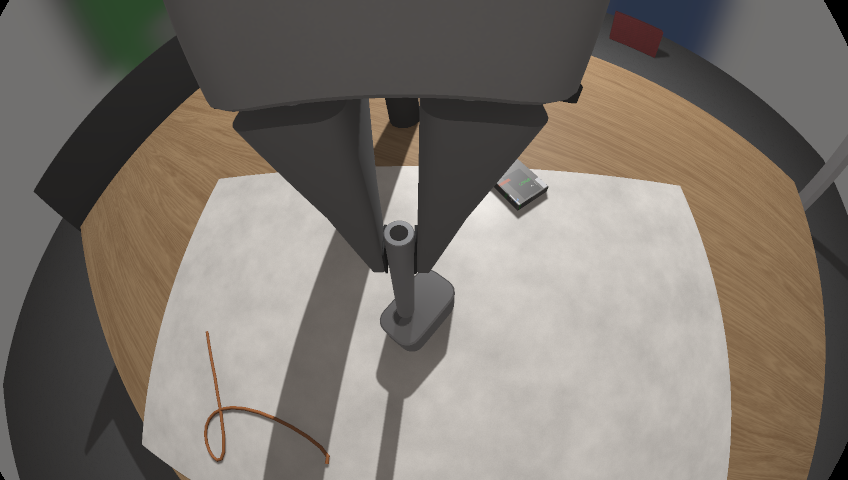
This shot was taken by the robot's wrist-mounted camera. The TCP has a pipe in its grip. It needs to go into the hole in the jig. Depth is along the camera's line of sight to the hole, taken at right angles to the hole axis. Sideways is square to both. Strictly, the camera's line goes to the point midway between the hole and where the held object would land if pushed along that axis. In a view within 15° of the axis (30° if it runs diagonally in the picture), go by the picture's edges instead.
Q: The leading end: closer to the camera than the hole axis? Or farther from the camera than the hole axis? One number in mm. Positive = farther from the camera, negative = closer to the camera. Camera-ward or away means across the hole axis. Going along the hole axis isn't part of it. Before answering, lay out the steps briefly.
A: Leading end at [405, 309], hole at [402, 316]
Gap along the axis ≈ 2.0 mm
Pushed straight in, it lands at [406, 310]
Its miss has a component of 3.6 px farther from the camera
Scale that way ≈ 1.22 px/mm
Offset = 3.6 / 1.22 = 3.0 mm
=> 3.0
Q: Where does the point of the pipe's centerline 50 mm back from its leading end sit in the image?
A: [403, 286]
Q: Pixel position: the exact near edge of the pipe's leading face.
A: [409, 317]
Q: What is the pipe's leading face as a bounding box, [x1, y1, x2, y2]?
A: [397, 301, 414, 318]
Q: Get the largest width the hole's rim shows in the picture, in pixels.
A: 18 px
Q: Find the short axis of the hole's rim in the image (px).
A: 17 px
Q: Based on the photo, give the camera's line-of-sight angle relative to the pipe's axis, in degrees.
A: 17°
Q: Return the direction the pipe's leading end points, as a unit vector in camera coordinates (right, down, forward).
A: [-0.01, 0.49, 0.87]
